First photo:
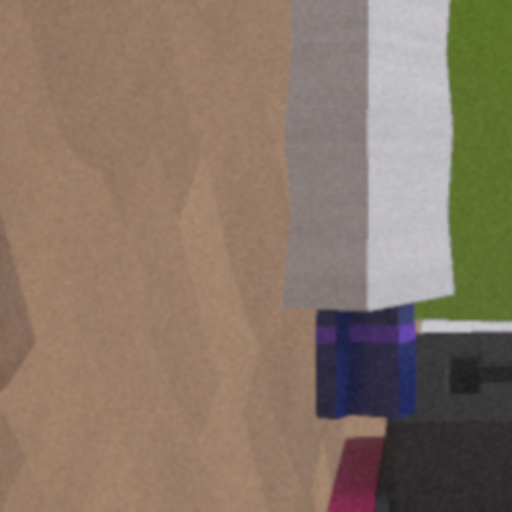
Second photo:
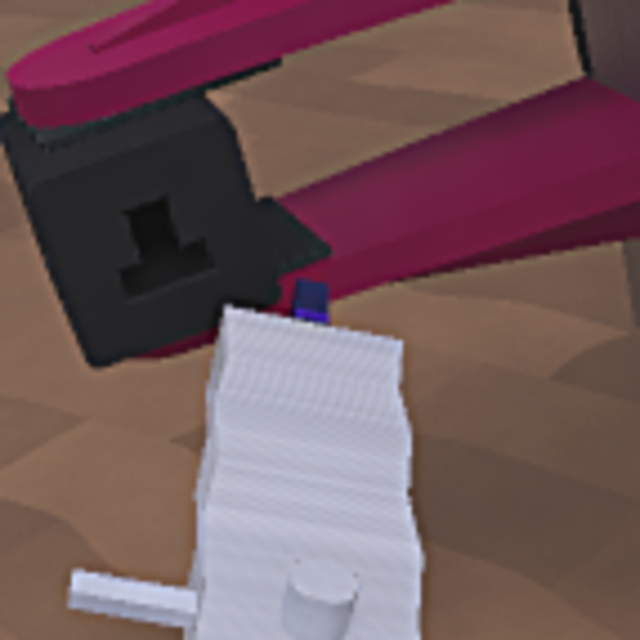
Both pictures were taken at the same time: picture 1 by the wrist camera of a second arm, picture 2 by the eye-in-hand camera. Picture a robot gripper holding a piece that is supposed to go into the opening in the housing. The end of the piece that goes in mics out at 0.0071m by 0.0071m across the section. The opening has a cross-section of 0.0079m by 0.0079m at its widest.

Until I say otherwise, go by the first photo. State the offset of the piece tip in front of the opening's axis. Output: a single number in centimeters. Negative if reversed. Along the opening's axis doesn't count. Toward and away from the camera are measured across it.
+1.0
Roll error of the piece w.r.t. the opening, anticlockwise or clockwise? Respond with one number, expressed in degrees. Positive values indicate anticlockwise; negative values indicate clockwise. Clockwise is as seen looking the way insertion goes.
-26
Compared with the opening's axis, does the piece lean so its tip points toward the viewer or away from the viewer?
Toward
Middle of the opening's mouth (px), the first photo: (489, 372)
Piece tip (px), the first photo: (372, 413)
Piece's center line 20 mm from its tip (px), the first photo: (372, 182)
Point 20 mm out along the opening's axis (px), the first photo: (486, 172)
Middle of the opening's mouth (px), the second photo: (158, 246)
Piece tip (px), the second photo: (304, 313)
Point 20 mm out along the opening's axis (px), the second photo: (214, 336)
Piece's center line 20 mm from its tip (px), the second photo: (302, 431)
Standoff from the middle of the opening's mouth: 0.2 cm
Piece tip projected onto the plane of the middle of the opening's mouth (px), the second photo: (299, 307)
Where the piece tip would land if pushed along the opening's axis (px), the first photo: (372, 429)
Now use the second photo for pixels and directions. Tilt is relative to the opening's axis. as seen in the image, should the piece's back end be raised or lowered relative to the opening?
it should be raised.
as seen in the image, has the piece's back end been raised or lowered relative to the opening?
it's been lowered.
